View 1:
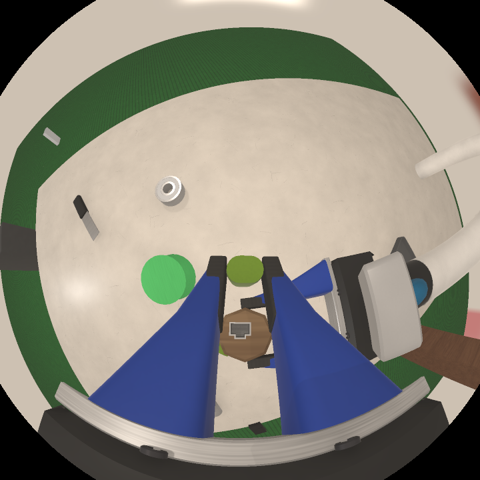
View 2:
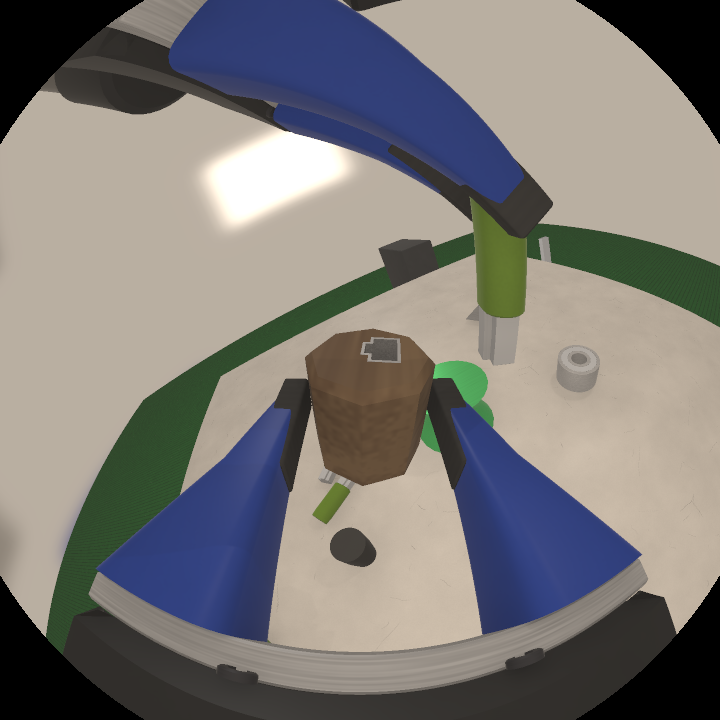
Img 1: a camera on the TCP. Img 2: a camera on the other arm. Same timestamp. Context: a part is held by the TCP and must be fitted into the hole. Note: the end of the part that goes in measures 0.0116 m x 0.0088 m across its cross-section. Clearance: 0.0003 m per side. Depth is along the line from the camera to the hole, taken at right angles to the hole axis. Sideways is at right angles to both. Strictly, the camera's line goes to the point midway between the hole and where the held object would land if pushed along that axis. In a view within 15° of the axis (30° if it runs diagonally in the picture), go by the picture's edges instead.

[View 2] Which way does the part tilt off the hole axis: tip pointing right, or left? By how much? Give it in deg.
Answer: 10.2° right
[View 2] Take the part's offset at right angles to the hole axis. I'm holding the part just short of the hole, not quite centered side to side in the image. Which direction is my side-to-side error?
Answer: Rightward.
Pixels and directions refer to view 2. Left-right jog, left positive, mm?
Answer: 33.1 mm
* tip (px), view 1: [242, 279]
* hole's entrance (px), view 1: [240, 328]
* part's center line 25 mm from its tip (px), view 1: [243, 275]
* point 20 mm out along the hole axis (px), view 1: [240, 329]
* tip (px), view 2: [497, 354]
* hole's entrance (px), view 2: [384, 349]
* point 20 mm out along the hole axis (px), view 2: [387, 281]
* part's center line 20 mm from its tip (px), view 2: [500, 289]
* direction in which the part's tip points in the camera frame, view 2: [0.19, 0.84, 0.51]
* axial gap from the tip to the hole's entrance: 1.1 mm
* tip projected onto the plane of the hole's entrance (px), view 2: [496, 357]
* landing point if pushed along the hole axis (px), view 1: [242, 279]
